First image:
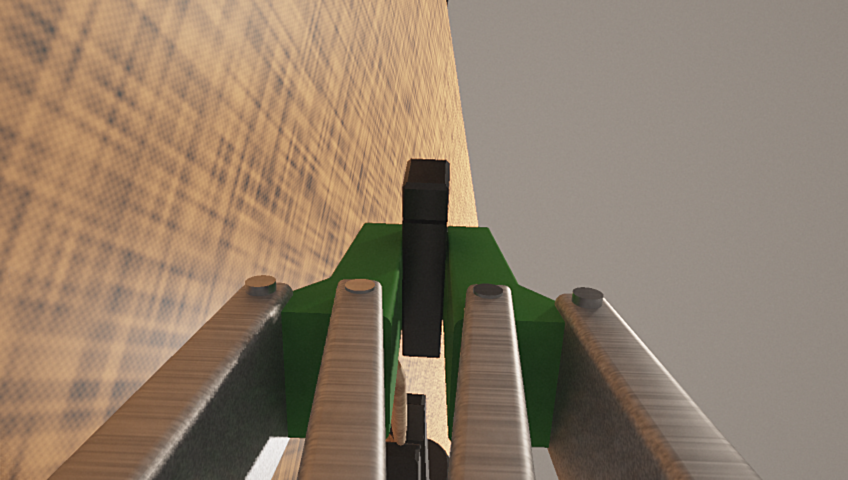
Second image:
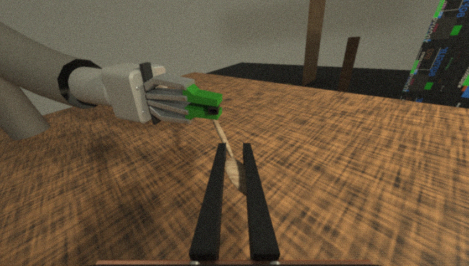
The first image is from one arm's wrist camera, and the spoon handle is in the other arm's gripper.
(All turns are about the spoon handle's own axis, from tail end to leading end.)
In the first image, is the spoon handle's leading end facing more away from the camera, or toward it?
toward

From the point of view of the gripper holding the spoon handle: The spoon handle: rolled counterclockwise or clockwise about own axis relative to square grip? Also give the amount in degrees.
32° clockwise

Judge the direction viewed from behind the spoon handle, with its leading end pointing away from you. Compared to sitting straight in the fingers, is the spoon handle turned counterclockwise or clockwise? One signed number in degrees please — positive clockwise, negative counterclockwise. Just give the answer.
32

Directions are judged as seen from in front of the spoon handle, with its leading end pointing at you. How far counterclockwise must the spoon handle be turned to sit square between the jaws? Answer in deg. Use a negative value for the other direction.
-32
